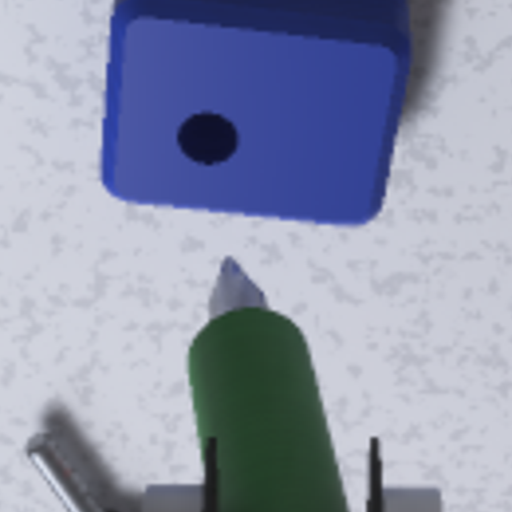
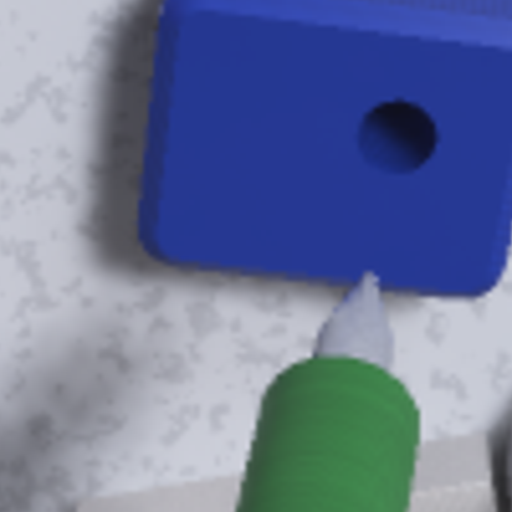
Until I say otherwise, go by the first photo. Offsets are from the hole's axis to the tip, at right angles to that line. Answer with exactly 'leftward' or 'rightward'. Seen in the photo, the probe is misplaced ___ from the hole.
rightward
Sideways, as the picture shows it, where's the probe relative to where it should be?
Too far right
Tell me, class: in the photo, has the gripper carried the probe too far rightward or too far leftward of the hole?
It has carried it too far rightward.
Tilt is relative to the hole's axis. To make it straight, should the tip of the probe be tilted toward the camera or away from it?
The tip should be tilted 6° toward the camera.
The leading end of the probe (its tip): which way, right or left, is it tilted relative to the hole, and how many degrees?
Left, 7°
